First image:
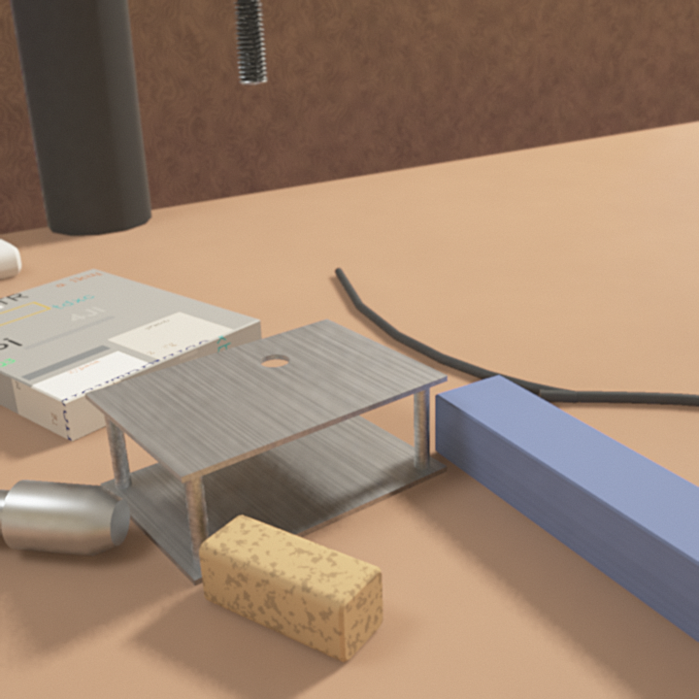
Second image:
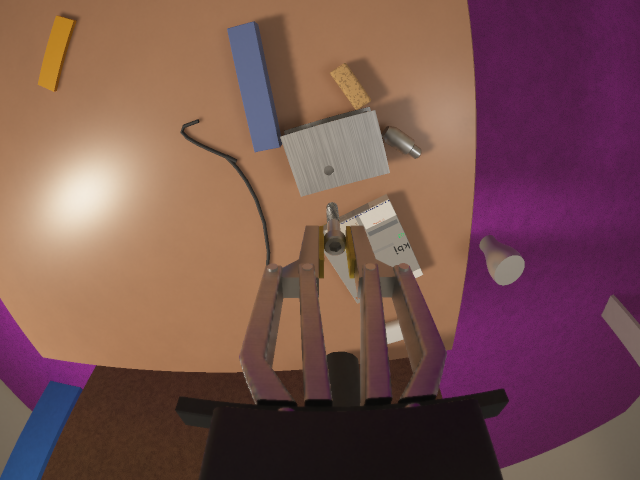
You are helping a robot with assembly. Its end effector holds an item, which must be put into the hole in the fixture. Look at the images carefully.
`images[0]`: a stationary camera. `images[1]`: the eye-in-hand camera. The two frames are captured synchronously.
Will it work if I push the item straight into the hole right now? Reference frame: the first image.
Yes. It's lined up and straight, so guide it straight in.
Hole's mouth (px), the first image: (274, 360)
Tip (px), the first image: (253, 82)
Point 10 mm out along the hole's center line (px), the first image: (272, 331)
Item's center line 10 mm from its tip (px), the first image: (250, 44)
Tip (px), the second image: (332, 207)
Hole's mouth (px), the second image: (328, 170)
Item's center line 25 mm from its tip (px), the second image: (333, 223)
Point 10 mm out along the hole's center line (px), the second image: (329, 173)
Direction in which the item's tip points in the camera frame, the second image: [0.00, -0.50, 0.87]
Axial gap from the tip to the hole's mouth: 84.8 mm
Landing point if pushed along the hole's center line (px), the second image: (328, 170)
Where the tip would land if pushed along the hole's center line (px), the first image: (274, 360)

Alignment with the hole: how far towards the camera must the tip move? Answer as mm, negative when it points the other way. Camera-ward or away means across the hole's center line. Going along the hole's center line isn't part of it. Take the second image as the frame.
+0.2

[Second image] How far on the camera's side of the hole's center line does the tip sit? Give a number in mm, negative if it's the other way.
-0.2
